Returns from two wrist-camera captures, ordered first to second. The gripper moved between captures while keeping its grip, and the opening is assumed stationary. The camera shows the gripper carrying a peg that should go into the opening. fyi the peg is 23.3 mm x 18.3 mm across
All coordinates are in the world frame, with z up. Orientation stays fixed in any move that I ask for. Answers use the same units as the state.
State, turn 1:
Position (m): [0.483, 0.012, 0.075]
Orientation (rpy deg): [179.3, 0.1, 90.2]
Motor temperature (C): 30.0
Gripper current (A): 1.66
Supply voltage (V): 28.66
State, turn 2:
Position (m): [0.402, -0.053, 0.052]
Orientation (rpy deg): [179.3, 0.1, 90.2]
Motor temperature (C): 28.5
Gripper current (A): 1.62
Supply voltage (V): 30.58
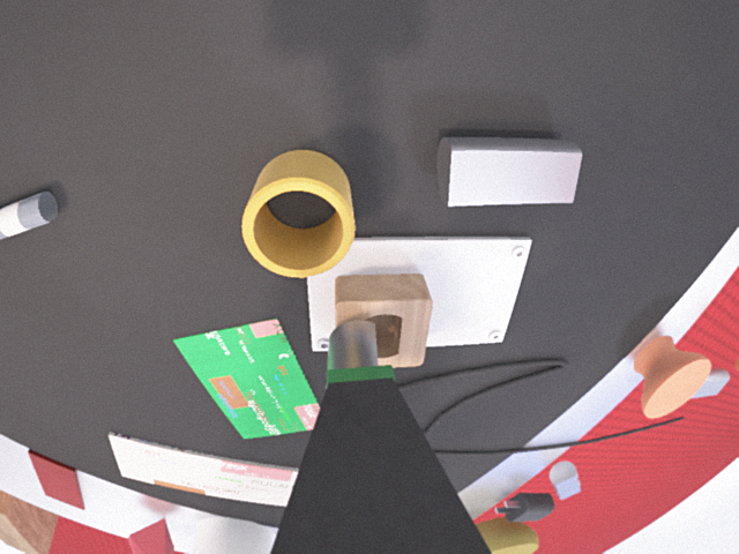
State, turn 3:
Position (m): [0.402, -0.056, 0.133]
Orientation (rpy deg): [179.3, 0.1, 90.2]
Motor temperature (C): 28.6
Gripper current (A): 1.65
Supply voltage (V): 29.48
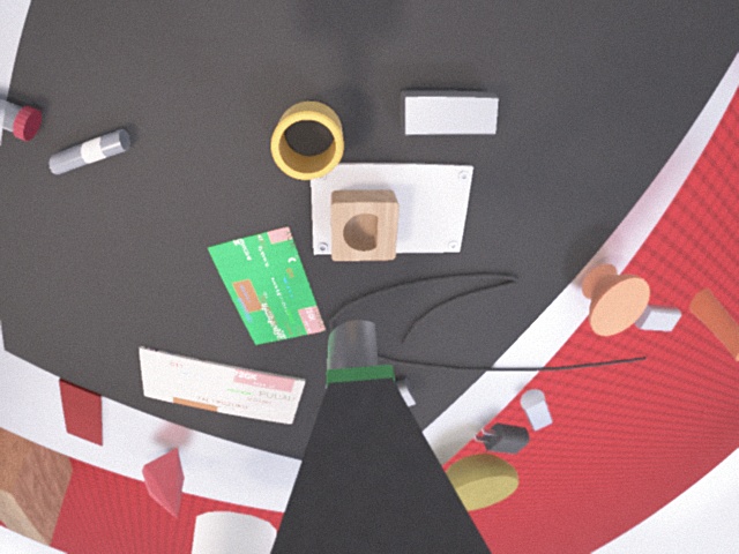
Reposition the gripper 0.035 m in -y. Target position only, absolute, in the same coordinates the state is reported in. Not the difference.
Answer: [0.402, -0.091, 0.133]
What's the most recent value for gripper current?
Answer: 1.65 A
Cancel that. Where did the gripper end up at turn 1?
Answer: [0.483, 0.012, 0.075]
